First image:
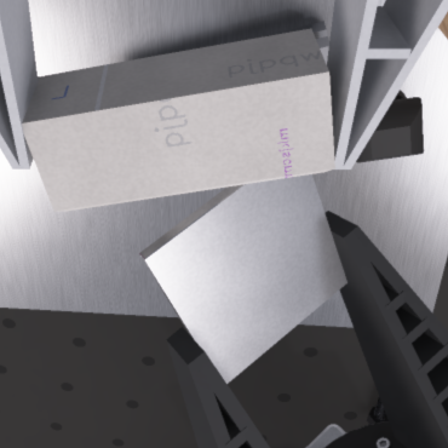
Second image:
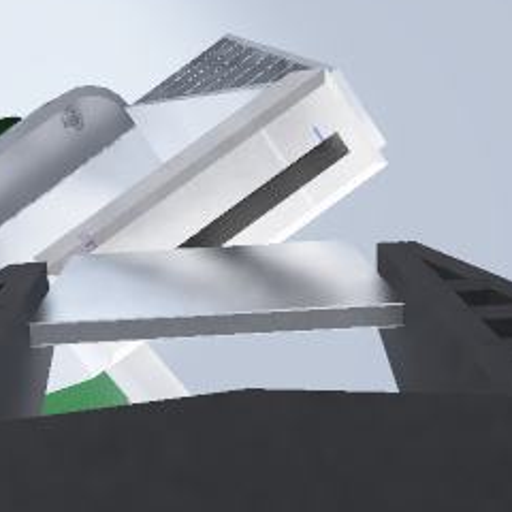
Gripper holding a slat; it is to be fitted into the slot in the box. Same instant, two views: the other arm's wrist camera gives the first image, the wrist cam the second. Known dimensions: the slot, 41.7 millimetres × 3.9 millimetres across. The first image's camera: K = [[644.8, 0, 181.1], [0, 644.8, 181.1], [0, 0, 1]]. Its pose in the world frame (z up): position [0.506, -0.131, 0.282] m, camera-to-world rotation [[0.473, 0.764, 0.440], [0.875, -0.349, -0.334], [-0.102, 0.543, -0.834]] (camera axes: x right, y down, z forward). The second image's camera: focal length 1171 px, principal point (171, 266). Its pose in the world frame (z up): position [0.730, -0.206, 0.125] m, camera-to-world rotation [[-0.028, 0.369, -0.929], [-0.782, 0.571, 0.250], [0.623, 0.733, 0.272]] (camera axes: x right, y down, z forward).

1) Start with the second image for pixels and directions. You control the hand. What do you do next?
Swing the slat's back end 11 deg right and 2 deg up in the image, pivoting on its leading end. Turn it 31 deg counterclockwise, as seen from its back end. Shift the slat 4.9 mm right and 4.6 mm up in the image. Then push it straight in.
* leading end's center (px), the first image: (221, 195)
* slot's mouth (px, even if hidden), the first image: (184, 176)
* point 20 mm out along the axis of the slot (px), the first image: (201, 250)
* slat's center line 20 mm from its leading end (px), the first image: (250, 258)
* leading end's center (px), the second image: (209, 255)
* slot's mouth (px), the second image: (234, 220)
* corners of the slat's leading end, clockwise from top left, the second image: (73, 254), (346, 239), (347, 256), (74, 272)
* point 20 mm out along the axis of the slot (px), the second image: (267, 233)
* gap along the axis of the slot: 5.4 mm
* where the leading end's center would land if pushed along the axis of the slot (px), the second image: (202, 251)
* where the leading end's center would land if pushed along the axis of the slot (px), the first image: (217, 173)

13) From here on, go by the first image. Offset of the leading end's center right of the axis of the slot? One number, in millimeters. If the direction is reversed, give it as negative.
+6.6

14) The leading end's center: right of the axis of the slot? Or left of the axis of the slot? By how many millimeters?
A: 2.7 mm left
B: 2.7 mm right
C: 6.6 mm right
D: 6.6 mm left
C
